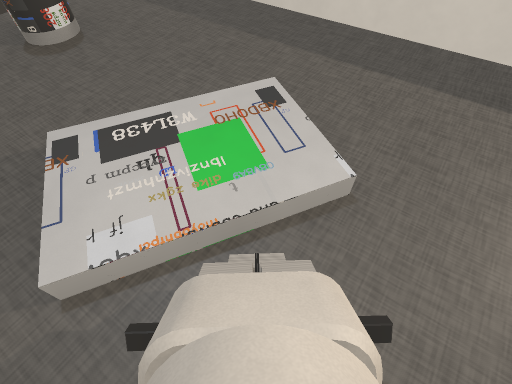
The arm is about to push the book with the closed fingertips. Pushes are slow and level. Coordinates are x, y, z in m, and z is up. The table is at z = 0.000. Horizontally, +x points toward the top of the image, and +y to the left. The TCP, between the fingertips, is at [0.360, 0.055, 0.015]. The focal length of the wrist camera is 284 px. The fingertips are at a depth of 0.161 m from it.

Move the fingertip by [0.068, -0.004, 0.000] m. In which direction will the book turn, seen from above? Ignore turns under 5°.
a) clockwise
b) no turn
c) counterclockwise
c

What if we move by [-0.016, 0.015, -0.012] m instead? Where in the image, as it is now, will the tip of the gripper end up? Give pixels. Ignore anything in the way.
[230, 308]

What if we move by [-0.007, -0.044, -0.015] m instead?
[331, 293]

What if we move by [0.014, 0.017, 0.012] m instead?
[227, 239]

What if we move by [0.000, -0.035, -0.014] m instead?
[315, 280]
